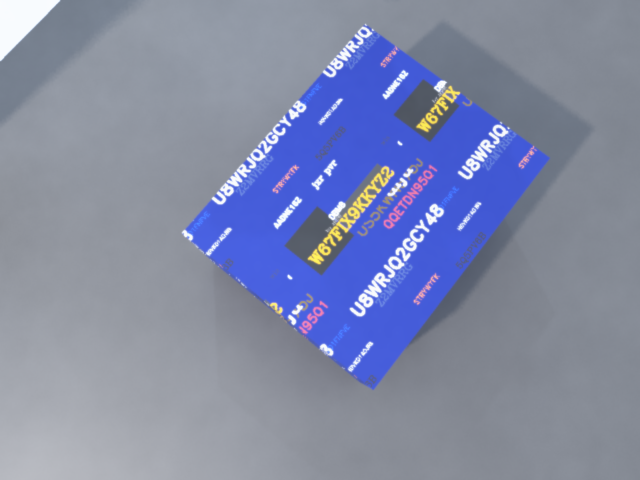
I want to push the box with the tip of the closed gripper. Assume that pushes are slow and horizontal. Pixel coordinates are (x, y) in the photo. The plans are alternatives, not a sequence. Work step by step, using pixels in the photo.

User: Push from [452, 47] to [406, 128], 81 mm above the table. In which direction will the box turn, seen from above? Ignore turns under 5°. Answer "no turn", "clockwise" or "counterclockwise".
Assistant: Center of mass: [361, 216]
Looking along the push, its line passes 1 mm right of the center of mass.
That leaves almost no lever to turn it.
Answer: no turn

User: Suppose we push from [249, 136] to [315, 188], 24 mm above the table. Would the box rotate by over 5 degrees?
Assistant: Center of mass: [361, 216]
Looking along the push, its line passes 1 mm left of the center of mass.
That leaves almost no lever to turn it.
Answer: No.

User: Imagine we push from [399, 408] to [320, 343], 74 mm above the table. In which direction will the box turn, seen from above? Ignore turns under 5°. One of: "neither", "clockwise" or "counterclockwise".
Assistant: Center of mass: [361, 216]
Looking along the push, its line passes 72 mm left of the center of mass.
Pushing on the left turns it clockwise.
Answer: clockwise
